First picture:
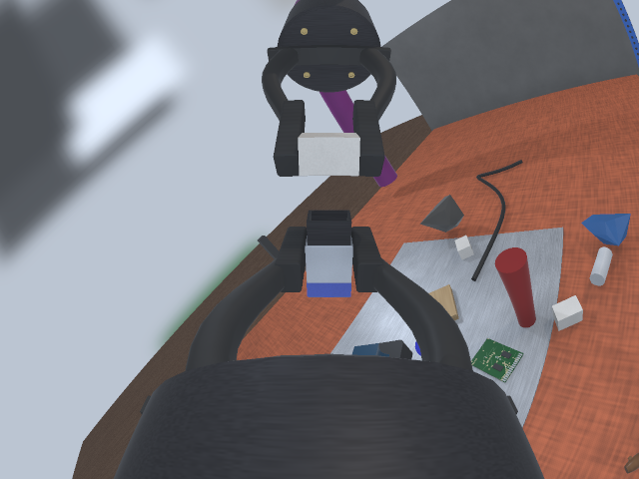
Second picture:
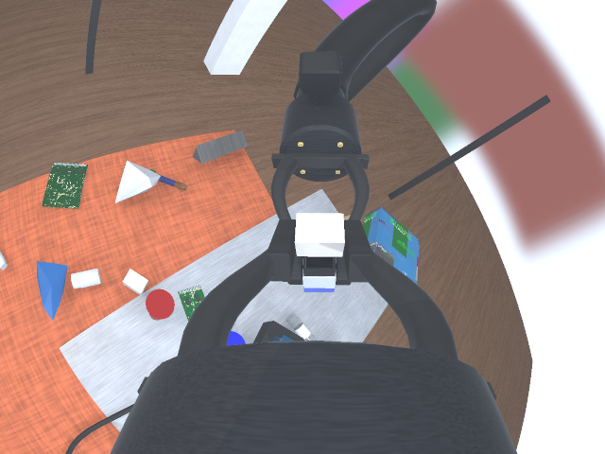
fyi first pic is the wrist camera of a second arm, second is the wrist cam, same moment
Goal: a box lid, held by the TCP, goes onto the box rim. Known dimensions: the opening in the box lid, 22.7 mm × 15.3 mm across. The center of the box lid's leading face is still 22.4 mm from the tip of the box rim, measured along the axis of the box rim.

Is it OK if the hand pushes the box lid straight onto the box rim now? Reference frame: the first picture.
Yes. It's lined up and straight, so push it straight on.

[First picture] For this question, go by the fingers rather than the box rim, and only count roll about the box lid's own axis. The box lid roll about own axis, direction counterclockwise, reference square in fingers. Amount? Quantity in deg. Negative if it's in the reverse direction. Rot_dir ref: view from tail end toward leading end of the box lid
0.0
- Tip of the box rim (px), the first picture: (329, 215)
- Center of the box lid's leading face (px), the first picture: (329, 170)
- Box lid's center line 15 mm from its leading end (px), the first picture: (329, 138)
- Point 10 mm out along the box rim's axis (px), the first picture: (329, 196)
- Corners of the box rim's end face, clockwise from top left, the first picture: (308, 210), (349, 210), (351, 221), (306, 221)
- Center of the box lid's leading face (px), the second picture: (319, 242)
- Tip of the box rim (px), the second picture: (319, 259)
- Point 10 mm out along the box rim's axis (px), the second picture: (319, 252)
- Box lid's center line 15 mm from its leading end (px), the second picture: (319, 229)
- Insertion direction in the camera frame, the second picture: [0.02, 0.53, 0.85]
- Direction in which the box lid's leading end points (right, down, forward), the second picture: [0.02, 0.53, 0.85]
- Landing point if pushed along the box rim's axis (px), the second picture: (319, 259)
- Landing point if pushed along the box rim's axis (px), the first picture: (329, 215)
